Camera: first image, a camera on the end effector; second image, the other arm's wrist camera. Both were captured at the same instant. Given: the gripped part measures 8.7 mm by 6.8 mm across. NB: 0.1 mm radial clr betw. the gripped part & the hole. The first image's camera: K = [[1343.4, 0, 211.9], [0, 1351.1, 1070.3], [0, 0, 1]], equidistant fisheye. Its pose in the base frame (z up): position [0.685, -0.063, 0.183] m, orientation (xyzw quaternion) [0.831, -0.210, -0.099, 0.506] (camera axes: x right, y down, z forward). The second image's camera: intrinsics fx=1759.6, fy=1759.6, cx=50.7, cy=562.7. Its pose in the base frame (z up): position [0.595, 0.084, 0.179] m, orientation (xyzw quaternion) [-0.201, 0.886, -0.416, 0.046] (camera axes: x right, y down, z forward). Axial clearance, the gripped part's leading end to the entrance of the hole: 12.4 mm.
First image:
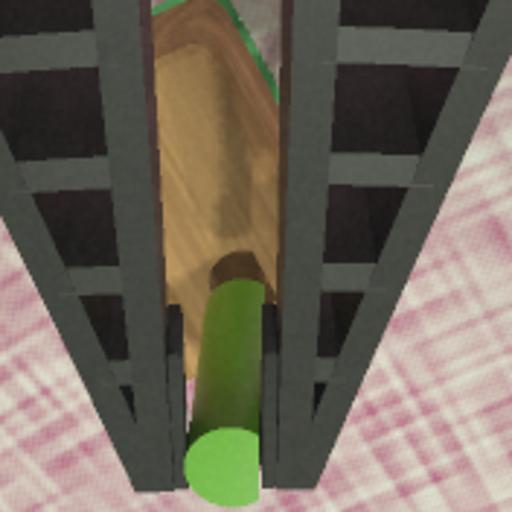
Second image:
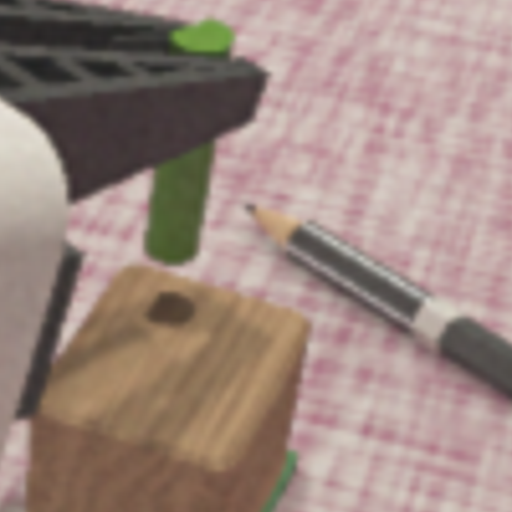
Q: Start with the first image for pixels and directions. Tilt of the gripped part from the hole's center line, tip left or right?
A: right
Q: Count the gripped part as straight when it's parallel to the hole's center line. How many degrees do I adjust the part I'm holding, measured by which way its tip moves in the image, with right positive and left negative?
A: -3°
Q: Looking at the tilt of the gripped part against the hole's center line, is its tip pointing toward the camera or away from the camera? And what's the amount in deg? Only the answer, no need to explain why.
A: away, 1 degree
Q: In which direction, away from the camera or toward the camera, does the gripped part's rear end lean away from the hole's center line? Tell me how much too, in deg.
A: toward, 1 degree
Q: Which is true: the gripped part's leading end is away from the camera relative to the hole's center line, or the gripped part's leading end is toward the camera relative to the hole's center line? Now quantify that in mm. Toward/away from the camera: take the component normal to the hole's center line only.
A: toward, 1.4 mm
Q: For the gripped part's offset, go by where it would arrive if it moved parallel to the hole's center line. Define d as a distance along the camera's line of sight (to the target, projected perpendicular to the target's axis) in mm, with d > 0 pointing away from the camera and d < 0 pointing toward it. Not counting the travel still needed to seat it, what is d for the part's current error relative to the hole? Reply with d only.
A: -1.4
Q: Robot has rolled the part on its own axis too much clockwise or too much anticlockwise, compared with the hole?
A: clockwise
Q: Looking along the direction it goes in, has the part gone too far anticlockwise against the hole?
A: No
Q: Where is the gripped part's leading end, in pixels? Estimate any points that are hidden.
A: [242, 313]
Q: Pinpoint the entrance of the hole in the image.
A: [245, 282]
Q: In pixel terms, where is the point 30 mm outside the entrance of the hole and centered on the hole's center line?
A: [251, 393]
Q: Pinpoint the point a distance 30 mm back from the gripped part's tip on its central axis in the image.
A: [233, 437]
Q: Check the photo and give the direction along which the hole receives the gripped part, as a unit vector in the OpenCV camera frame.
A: [0.00, -0.83, 0.55]
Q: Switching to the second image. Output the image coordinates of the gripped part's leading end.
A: [170, 247]
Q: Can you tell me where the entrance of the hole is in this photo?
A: [167, 308]
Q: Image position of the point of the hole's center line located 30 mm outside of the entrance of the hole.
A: [186, 140]
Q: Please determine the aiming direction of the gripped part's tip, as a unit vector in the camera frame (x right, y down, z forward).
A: [-0.07, 0.66, 0.75]
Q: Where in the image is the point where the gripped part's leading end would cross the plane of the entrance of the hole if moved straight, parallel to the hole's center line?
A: [163, 313]
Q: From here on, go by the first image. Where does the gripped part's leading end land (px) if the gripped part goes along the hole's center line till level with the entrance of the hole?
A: [240, 272]
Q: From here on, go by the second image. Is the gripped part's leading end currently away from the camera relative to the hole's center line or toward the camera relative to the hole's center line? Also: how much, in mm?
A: toward, 1.4 mm
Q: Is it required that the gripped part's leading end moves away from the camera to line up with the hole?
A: yes
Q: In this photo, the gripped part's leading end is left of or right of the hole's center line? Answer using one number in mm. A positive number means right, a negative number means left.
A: -0.5
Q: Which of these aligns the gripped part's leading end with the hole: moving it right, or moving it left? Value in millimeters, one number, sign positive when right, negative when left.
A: +0.5
